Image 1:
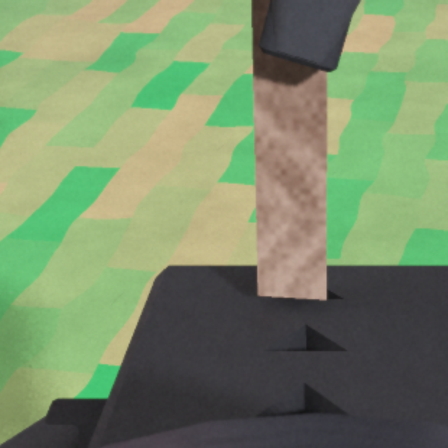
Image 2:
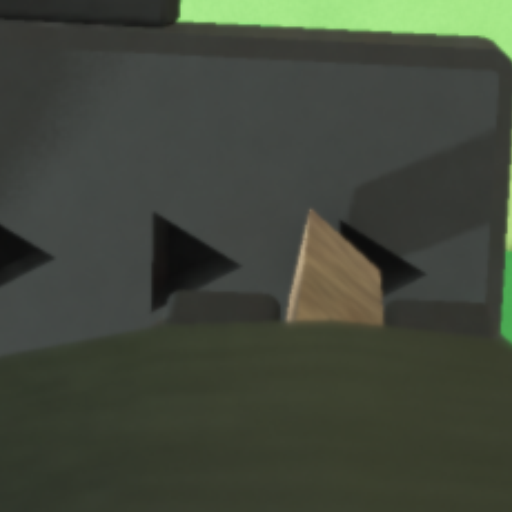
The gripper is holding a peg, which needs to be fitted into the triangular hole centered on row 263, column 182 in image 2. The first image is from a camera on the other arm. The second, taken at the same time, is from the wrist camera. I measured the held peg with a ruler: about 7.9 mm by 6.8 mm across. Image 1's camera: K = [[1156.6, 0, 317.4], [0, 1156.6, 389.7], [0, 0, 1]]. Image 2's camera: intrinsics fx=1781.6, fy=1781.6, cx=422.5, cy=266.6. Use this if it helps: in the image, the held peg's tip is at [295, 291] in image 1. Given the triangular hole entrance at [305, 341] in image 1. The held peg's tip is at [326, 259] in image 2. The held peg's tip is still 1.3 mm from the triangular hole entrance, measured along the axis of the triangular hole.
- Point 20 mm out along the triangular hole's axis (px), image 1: [304, 152]
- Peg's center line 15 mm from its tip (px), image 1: [294, 160]
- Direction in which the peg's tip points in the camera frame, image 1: [0.00, 0.91, 0.41]
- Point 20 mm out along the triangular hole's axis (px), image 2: [157, 318]
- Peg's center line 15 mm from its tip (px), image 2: [324, 298]
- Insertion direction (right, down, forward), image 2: [-0.04, -0.20, 0.98]
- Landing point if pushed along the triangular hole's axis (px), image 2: [327, 256]
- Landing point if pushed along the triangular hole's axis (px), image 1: [296, 302]
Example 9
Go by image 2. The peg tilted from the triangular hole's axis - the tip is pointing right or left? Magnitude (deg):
0.0°
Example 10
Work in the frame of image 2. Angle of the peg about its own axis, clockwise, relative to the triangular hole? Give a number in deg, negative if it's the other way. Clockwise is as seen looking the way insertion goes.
10.2
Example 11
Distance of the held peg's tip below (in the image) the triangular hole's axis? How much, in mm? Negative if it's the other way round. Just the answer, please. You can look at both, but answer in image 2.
-1
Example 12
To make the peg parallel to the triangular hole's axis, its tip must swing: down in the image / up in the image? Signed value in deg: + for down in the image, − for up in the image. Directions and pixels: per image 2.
0.0
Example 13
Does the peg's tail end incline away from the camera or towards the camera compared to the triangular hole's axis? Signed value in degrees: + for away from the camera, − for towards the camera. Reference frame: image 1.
0.0
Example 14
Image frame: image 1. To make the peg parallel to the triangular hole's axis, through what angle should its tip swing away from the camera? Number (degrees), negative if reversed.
0.0
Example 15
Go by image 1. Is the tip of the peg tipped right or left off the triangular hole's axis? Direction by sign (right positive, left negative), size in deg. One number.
0.0
